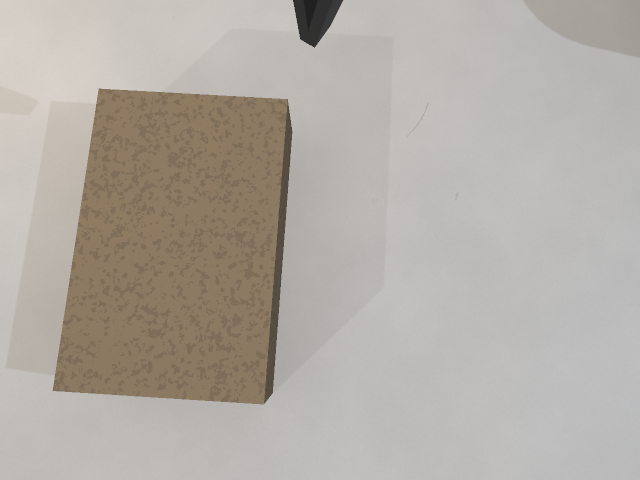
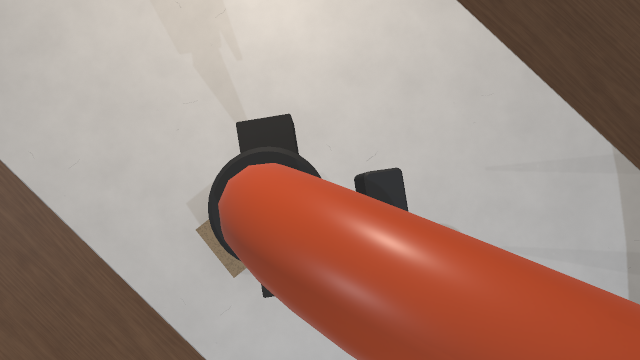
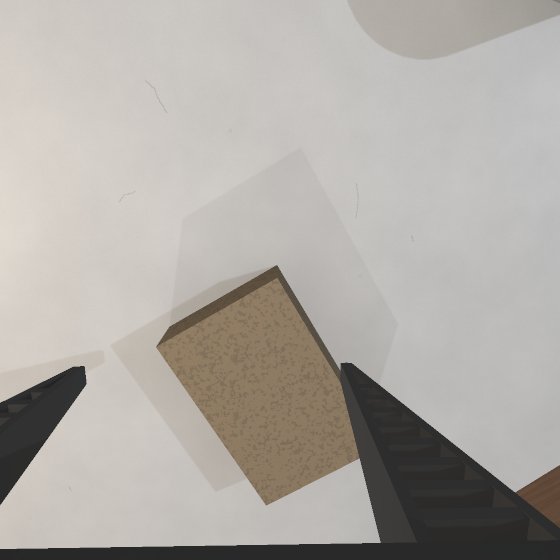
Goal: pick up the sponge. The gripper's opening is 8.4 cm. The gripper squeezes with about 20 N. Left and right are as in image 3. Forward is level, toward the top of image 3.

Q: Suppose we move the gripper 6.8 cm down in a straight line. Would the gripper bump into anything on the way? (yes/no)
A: no
